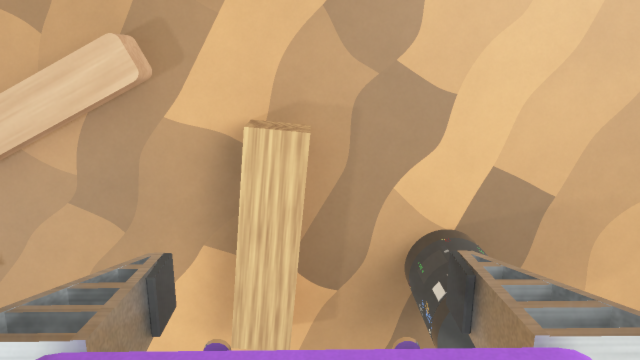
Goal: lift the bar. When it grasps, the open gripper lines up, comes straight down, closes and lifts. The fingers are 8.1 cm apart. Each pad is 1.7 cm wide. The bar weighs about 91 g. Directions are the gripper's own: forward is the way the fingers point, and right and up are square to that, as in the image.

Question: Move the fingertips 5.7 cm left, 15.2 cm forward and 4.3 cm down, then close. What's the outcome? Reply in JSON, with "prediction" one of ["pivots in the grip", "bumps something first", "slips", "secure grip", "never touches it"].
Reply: {"prediction": "bumps something first"}
